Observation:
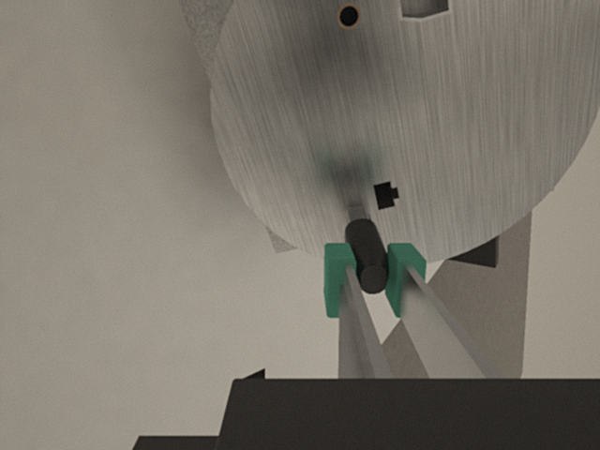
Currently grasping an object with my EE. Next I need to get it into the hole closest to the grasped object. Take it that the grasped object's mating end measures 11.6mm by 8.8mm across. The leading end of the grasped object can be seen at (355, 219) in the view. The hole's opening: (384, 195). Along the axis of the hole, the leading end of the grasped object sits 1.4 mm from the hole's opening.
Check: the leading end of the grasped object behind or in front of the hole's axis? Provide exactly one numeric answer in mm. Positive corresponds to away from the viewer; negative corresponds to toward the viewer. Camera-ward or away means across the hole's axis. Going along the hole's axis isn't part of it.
+6.1
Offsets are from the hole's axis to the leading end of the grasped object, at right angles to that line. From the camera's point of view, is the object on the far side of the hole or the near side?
The far side
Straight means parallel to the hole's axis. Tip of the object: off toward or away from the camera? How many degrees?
Away, 4°
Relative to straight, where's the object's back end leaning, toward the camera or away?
It's leaning toward the camera.
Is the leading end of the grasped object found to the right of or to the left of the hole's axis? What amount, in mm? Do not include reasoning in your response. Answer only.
Left, 13.4 mm
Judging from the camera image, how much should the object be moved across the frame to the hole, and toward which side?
13.4 mm toward the right
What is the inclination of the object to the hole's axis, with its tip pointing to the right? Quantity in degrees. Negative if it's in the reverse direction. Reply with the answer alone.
-3
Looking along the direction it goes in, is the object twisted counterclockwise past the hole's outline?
No.
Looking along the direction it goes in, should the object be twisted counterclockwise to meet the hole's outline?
Yes.
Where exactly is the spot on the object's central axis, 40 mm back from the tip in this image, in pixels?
(372, 277)
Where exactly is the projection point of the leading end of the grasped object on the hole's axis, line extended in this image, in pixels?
(384, 197)
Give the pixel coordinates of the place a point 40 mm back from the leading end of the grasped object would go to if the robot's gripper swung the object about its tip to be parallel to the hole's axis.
(368, 285)
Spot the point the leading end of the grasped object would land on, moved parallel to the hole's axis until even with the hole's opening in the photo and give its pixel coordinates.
(354, 217)
